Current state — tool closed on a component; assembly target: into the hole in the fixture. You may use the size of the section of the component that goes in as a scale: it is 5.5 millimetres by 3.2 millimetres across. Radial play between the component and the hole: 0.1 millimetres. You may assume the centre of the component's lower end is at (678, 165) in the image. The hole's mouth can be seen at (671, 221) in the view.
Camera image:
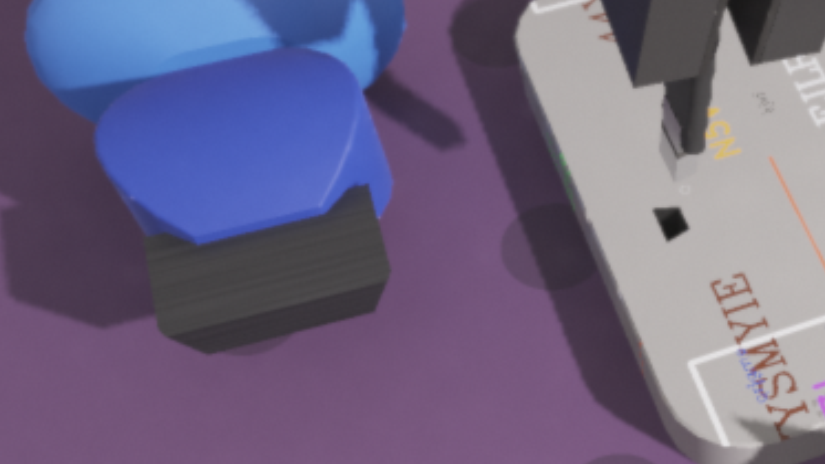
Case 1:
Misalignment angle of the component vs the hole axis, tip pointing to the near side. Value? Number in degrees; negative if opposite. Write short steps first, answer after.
Tip at (678, 165)
10 mm back along its center line: (685, 108)
If it were straight, that would be at (675, 111)
The difference has a component of 2.3 px to the far side
At about 6.65 px/mm, that's 2.3 / 6.65 = 0.3 mm
Its rear end leans asin(0.3 / 10) = 2° that way, so its tip points to the near side
Answer: 2
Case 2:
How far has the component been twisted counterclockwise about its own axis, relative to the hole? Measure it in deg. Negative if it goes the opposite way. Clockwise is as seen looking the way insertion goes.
1
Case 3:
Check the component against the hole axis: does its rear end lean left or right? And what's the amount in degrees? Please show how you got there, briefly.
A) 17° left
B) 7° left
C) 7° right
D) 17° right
Tip at (678, 165)
10 mm back along its center line: (685, 108)
If it were straight, that would be at (675, 111)
The difference has a component of 10.3 px right
At about 8.58 px/mm, that's 10.3 / 8.58 = 1.2 mm
Its rear end leans asin(1.2 / 10) = 7° that way, so its tip points left
Answer: C
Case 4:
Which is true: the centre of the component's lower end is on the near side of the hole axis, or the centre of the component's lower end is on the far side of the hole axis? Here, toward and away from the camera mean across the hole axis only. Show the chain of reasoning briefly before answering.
Tip at (678, 165), hole at (671, 221)
Gap along the axis ≈ 15.8 mm
Pushed straight in, it lands at (683, 240)
Its miss has a component of 19.8 px to the near side
Scale that way ≈ 6.11 px/mm
Offset = 19.8 / 6.11 = 3.2 mm
Answer: Near side
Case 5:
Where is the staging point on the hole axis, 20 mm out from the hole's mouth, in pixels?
(664, 123)
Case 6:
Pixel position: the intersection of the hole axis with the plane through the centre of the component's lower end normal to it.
(665, 145)
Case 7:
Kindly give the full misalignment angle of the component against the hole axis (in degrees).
7°
